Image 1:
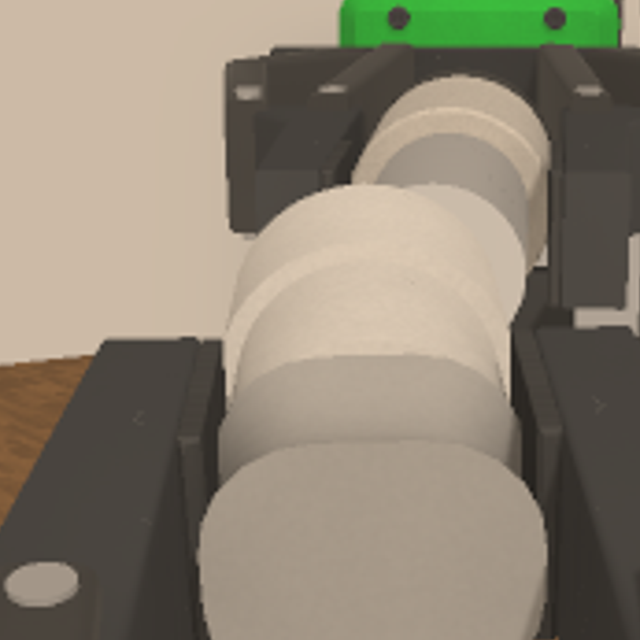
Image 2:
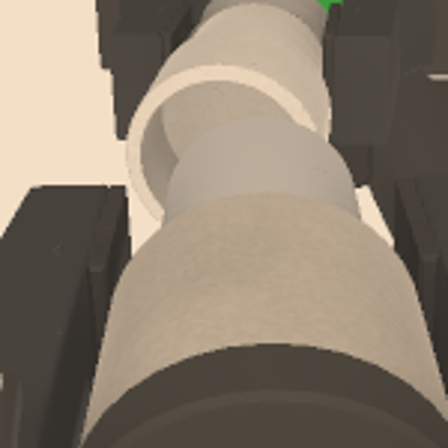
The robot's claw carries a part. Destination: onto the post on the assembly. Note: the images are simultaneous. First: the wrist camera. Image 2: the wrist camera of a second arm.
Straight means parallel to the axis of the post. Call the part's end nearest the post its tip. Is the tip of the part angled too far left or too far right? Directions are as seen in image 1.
Too far left
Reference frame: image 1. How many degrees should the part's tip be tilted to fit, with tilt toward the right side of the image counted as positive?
8°
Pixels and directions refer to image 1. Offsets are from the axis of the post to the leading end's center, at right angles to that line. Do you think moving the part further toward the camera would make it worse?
Yes
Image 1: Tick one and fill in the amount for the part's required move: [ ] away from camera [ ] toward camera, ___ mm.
Away from camera, 2.1 mm
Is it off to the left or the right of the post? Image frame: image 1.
left
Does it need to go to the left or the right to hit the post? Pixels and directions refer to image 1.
right
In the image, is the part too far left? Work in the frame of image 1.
Yes
